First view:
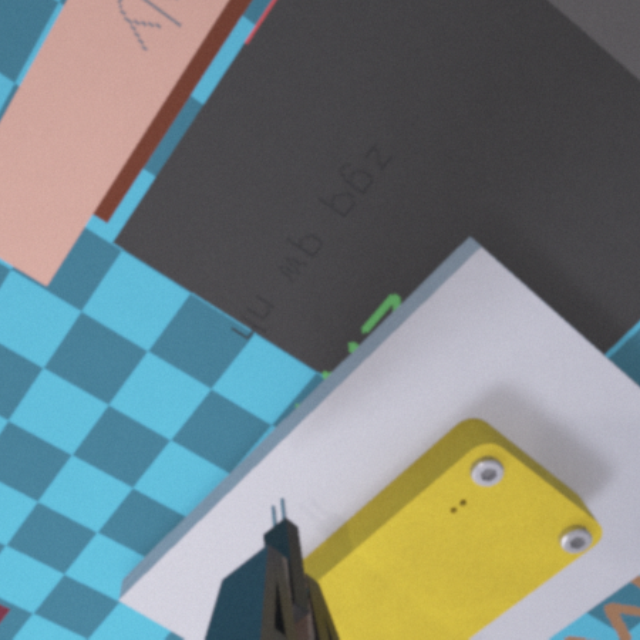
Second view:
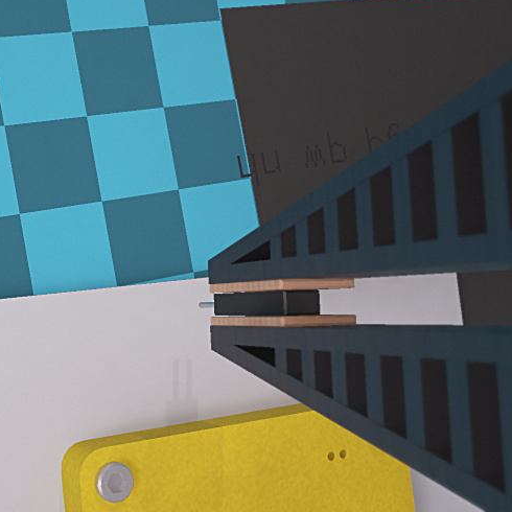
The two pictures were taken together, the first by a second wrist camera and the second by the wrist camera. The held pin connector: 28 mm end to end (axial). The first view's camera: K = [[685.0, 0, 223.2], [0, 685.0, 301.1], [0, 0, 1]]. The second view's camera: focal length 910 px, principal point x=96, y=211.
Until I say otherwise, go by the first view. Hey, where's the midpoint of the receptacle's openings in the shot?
x=459, y=506

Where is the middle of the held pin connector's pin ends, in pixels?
x=277, y=503

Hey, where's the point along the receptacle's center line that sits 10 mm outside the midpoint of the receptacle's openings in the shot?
x=475, y=542

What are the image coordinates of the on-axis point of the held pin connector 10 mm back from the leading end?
x=281, y=538

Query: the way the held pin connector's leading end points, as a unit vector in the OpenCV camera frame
[0.00, -0.40, 0.92]

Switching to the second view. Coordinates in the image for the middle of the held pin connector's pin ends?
x=207, y=304

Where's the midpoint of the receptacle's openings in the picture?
x=337, y=455

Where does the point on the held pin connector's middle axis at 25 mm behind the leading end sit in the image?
x=290, y=302

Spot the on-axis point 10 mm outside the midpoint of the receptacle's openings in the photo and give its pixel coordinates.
x=374, y=463

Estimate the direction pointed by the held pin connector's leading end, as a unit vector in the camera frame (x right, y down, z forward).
[-0.37, 0.11, 0.92]

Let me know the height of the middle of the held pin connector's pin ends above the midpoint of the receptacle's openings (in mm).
0.1 mm

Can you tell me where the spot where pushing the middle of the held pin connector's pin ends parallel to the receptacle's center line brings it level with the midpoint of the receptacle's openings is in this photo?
x=207, y=304

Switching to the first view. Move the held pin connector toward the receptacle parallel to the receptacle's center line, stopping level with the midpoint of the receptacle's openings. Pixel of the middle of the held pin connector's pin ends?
x=277, y=503

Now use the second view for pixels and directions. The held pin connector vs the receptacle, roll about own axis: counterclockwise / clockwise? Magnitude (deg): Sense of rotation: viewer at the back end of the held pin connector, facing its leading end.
Clockwise, 5°

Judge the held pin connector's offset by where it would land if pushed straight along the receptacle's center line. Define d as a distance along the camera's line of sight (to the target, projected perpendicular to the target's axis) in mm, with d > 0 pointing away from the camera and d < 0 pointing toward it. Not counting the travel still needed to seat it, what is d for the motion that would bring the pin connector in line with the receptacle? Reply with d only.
28.9

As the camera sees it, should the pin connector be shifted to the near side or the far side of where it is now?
the far side

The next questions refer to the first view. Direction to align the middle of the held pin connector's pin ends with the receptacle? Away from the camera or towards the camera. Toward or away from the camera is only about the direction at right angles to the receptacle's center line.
Away

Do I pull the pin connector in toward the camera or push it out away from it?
Push it out away from the camera, 11.7 mm.

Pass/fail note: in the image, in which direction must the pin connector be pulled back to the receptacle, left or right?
Right

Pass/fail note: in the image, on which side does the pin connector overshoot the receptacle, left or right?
Left
